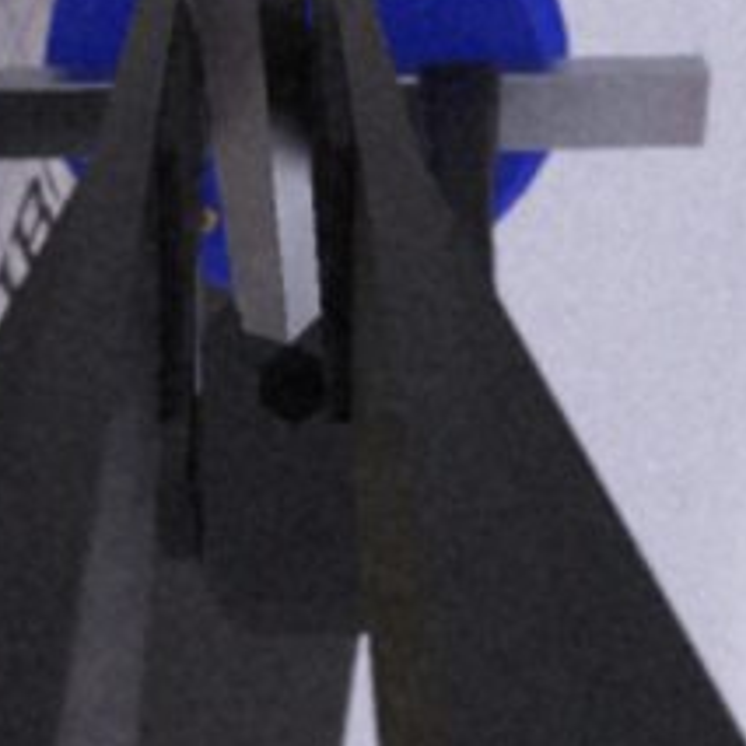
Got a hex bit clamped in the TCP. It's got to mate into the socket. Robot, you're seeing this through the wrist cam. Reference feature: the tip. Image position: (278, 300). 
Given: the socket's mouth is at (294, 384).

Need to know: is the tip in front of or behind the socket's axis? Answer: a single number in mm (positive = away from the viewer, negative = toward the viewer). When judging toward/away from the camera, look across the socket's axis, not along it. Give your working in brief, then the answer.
Tip at (278, 300), socket at (294, 384)
Gap along the axis ≈ 45.2 mm
Pushed straight in, it lands at (273, 461)
Its miss has a component of 77.9 px toward the viewer
Scale that way ≈ 9.44 px/mm
Offset = 77.9 / 9.44 = 8.3 mm
=> -8.3
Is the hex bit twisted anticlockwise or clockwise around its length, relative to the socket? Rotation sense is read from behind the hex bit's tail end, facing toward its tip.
Anticlockwise
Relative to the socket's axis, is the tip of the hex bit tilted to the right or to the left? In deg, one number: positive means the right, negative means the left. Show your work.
Tip at (278, 300)
50 mm back along its center line: (250, 33)
If it were straight, that would be at (285, 10)
The difference has a component of 34.0 px to the left
At about 15.29 px/mm, that's 34.0 / 15.29 = 2.2 mm
Its tail end leans asin(2.2 / 50) = 3° that way, so its tip points to the right
=> 3
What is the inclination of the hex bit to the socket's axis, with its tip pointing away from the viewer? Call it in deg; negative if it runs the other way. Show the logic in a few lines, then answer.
Tip at (278, 300)
50 mm back along its center line: (250, 33)
If it were straight, that would be at (285, 10)
The difference has a component of 23.9 px toward the viewer
At about 13.48 px/mm, that's 23.9 / 13.48 = 1.8 mm
Its tail end leans asin(1.8 / 50) = 2° that way, so its tip points away from the viewer
=> 2
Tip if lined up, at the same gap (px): (302, 211)
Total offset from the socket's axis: 8.5 mm
